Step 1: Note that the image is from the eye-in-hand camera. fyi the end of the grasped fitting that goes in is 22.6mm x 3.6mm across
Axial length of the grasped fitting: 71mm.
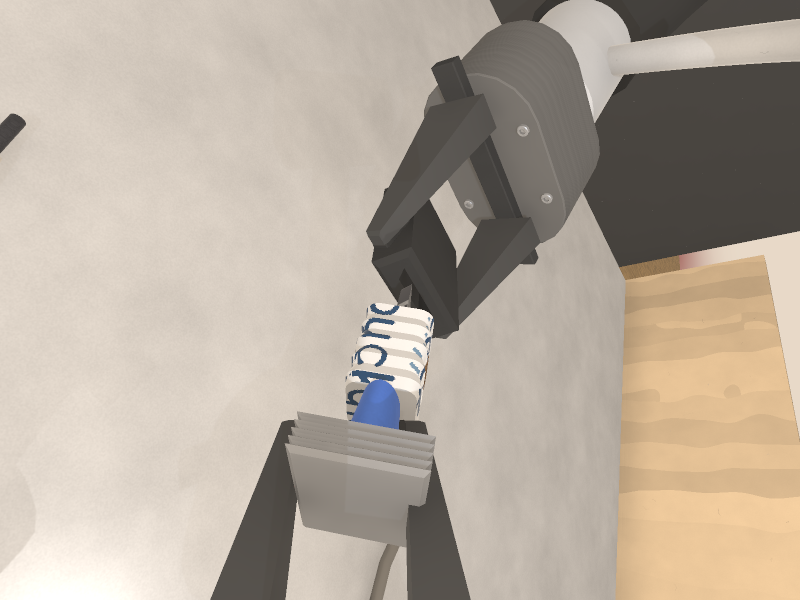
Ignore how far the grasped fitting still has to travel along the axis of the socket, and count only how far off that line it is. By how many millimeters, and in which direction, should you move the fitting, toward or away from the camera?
1.0 mm away from the camera
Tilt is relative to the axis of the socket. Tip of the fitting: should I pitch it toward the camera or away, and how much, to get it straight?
Away, 4°
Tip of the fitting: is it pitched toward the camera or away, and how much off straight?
Toward, 4°
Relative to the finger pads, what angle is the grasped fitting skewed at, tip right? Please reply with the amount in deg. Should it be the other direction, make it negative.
11
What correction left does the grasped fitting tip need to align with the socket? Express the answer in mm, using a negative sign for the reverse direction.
-2.6
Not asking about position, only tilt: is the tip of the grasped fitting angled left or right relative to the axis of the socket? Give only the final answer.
Right
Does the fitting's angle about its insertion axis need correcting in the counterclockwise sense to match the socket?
Yes.
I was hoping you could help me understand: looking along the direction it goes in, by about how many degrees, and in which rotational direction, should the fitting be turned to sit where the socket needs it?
30° counterclockwise
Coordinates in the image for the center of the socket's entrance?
(413, 293)
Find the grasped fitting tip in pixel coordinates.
(405, 306)
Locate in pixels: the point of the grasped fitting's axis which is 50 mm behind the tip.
(375, 431)
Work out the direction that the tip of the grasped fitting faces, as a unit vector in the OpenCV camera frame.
[0.17, -0.68, 0.71]
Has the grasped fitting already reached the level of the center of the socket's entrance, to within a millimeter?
No
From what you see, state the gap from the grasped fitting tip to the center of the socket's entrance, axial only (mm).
8.2 mm
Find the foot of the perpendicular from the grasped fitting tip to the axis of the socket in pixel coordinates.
(412, 308)
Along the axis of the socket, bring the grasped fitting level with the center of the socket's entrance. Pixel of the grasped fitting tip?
(406, 291)
